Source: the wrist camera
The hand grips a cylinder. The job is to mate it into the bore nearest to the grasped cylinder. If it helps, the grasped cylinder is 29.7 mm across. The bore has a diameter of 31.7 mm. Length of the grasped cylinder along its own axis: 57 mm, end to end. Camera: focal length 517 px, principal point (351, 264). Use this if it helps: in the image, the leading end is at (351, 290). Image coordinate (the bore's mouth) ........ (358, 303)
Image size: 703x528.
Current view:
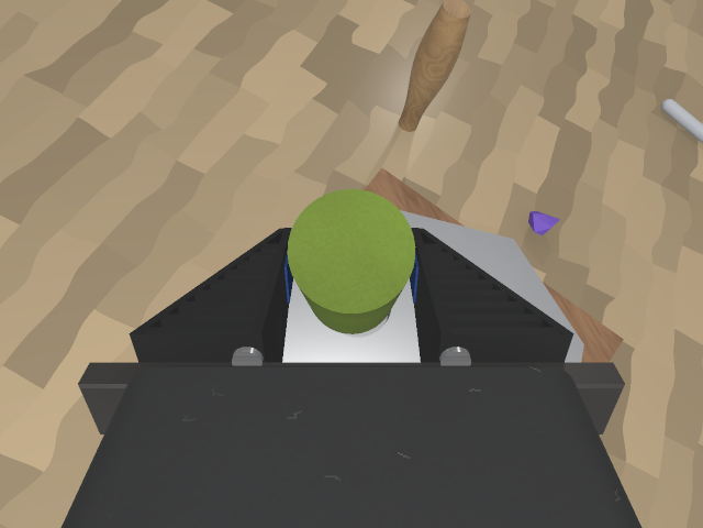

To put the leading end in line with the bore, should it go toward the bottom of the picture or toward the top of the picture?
Up

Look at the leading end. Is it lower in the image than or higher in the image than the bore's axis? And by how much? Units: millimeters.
4.9 mm lower
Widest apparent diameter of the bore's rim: 68 px
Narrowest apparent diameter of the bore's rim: 67 px
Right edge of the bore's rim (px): (391, 303)
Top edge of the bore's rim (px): (357, 269)
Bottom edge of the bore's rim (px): (358, 337)
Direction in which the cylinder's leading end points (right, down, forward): [0.00, 0.21, 0.98]
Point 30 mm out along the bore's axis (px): (358, 293)
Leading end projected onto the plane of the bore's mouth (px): (351, 313)
